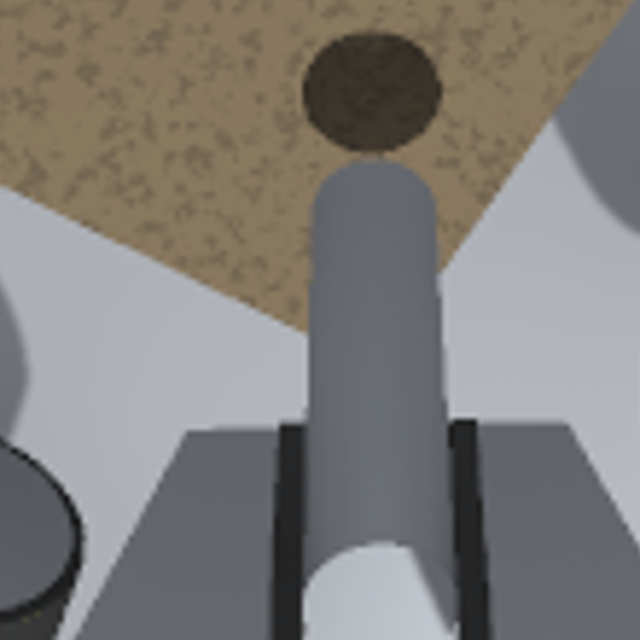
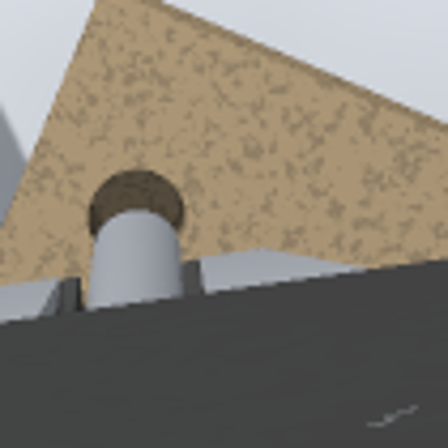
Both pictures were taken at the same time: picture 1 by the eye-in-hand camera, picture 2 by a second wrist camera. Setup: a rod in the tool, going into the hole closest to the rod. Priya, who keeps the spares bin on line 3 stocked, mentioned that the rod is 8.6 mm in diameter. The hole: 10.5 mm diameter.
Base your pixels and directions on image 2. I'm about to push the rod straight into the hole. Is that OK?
Yes. It's lined up and straight, so guide it straight in.
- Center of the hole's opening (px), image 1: [371, 92]
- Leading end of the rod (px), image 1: [373, 213]
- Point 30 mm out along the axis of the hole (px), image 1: [374, 318]
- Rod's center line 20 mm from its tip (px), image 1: [376, 384]
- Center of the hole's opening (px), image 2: [137, 217]
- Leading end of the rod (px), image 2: [137, 253]
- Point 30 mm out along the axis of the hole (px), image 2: [137, 273]
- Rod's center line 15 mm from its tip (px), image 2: [136, 284]
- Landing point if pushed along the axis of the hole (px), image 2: [137, 222]
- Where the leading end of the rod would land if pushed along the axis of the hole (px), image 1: [372, 86]
